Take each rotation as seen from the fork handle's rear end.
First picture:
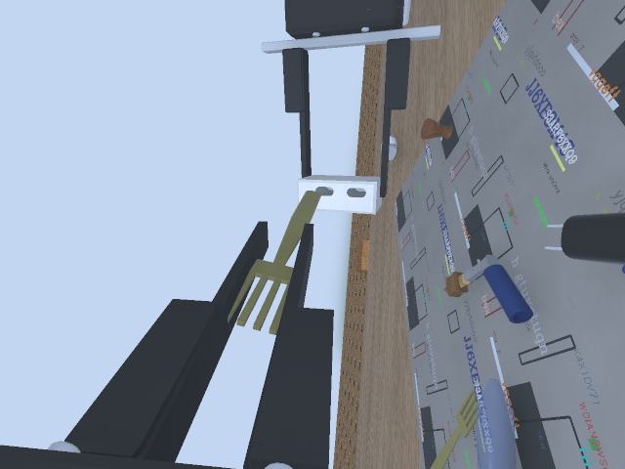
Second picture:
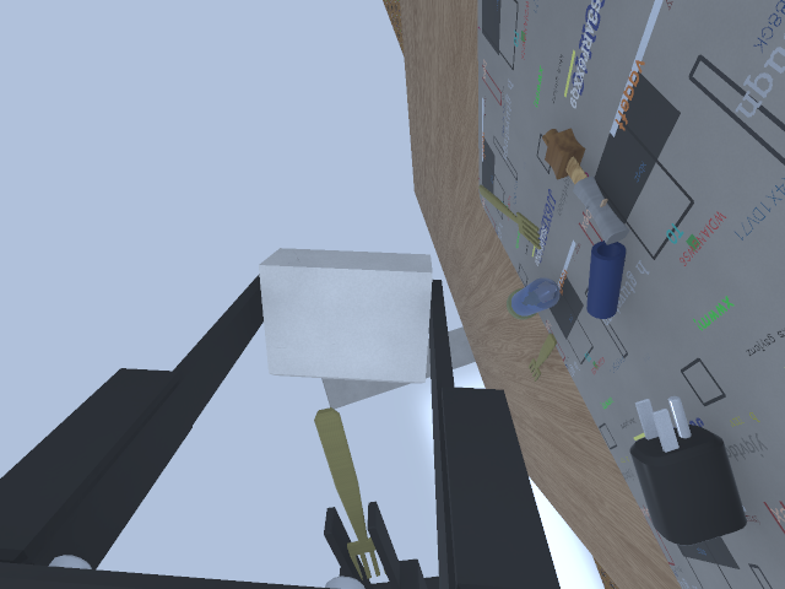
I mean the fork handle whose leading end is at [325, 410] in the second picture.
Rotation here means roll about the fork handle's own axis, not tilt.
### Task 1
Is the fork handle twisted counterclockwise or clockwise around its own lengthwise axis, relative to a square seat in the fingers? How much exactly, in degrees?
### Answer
clockwise, 9.6°

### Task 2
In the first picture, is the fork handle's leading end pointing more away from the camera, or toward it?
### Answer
away
